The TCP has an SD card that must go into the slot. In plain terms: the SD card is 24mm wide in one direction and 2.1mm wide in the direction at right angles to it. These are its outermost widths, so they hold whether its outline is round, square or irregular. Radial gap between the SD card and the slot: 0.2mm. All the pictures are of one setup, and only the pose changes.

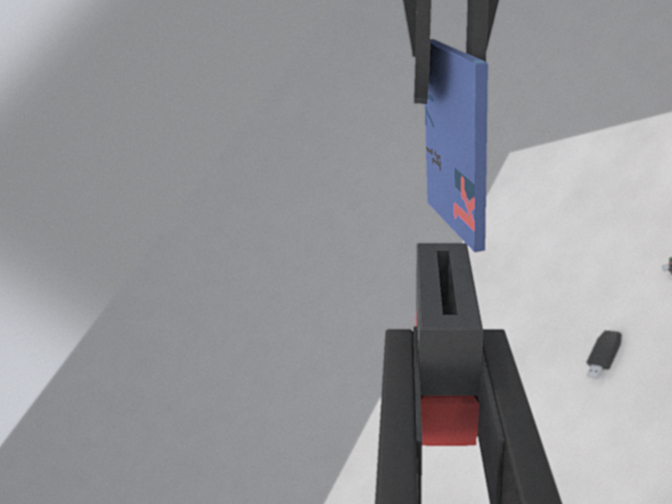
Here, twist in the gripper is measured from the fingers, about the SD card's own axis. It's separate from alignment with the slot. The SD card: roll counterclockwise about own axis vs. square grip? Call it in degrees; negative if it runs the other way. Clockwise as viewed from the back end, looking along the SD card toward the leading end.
+19
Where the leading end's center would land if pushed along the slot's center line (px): [452, 266]
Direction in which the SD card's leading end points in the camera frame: [0.04, 0.90, 0.44]

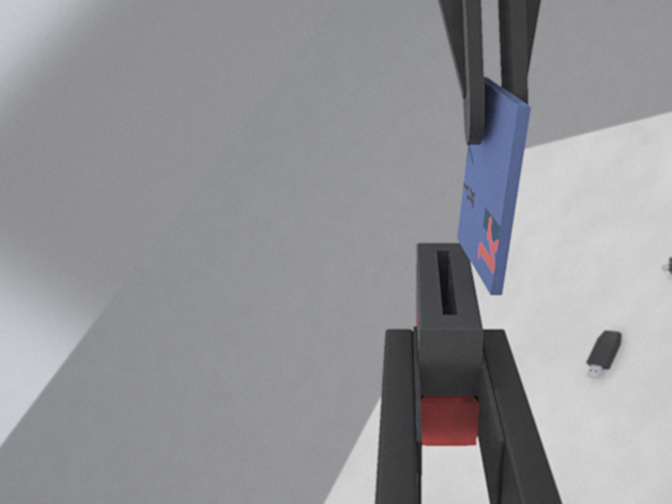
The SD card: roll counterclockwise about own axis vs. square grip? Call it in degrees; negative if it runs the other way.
+10
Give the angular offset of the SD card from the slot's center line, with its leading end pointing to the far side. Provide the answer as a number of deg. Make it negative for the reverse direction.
-3
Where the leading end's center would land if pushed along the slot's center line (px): [476, 279]
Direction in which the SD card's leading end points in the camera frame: [-0.08, 0.91, 0.40]
